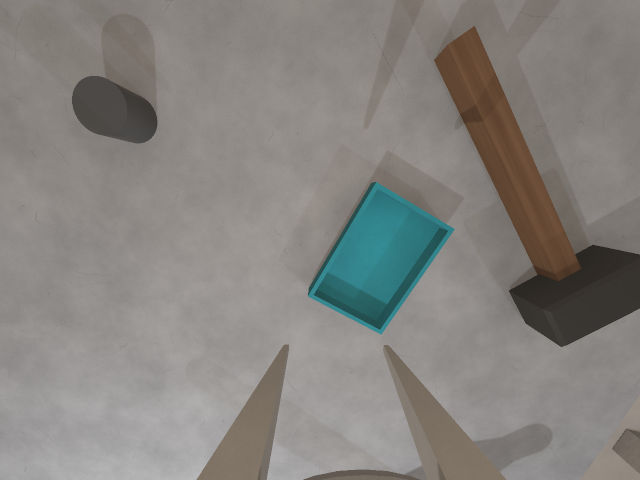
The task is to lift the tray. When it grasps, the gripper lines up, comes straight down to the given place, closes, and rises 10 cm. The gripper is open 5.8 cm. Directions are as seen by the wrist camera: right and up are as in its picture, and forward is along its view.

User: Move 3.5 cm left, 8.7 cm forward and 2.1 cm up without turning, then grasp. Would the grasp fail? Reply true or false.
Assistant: false
